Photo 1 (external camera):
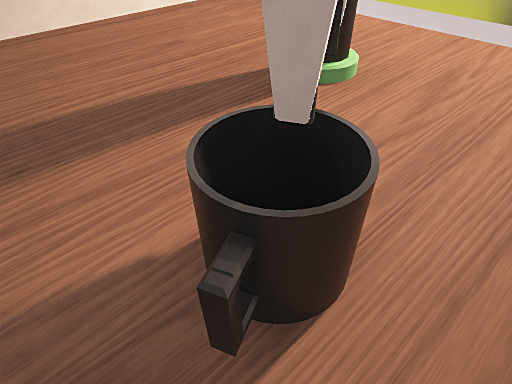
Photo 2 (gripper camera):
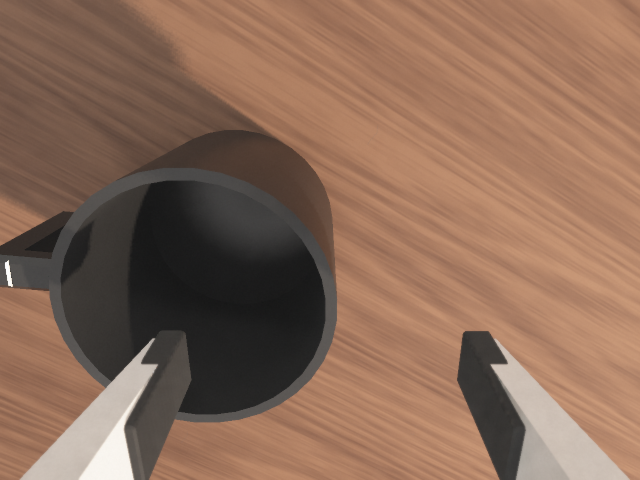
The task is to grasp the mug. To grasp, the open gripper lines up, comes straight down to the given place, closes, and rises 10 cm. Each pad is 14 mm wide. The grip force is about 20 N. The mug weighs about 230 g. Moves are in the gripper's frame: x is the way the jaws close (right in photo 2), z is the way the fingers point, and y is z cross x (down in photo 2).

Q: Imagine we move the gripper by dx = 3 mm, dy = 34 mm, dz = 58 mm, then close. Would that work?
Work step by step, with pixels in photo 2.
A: Open fingertips: (242, 343) and (418, 343)
Their height above the table: 40 mm
Way in: a finger hits the mug at (221, 421).
Answer: No.

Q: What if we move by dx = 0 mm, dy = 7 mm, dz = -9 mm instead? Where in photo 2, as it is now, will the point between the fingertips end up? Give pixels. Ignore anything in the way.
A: (323, 399)

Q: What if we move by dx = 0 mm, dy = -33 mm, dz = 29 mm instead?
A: (323, 209)

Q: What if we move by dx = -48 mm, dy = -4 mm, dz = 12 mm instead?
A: (161, 321)

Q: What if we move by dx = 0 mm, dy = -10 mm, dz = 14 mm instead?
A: (323, 300)
